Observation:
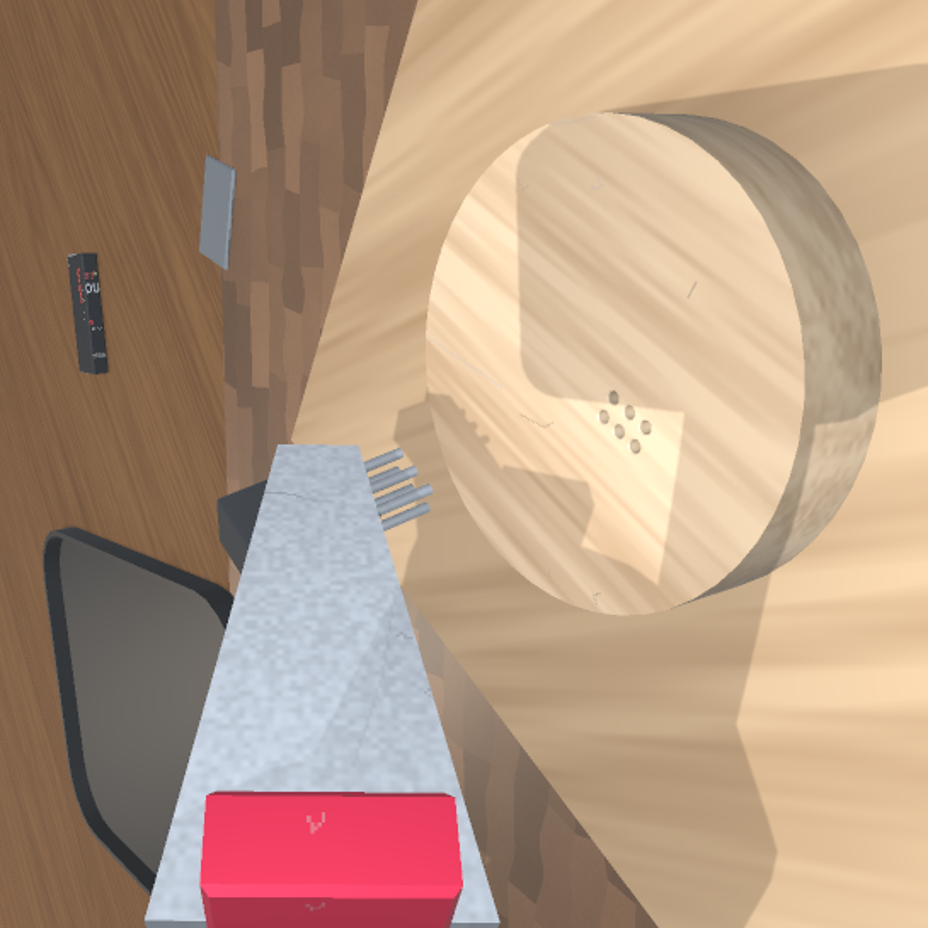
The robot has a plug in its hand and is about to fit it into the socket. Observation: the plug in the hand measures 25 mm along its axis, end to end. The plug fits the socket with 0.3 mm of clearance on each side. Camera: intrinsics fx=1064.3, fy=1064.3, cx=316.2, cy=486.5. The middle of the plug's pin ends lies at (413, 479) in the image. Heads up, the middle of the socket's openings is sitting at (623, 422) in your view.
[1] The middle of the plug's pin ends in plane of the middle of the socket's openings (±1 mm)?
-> no

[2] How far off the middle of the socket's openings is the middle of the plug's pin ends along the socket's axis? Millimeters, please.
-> 36.8 mm

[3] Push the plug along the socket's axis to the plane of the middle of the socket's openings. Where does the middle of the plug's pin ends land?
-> (613, 439)

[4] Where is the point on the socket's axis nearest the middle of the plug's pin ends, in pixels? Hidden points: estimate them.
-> (421, 460)

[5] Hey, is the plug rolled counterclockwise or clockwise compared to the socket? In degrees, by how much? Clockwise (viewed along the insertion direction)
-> clockwise, 1°

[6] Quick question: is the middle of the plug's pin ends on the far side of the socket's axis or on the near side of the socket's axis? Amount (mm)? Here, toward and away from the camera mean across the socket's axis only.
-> far side, 2.5 mm

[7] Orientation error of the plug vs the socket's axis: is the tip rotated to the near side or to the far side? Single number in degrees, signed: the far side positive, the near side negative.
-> -11

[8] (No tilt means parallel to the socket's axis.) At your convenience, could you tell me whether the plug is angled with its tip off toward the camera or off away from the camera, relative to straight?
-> Toward

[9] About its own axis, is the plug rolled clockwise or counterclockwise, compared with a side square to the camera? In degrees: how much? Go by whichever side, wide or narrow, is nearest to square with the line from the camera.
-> counterclockwise, 35°

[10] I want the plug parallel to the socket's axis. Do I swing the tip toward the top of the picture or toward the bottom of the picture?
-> down

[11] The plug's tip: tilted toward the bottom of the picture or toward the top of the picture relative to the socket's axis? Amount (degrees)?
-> up, 10°
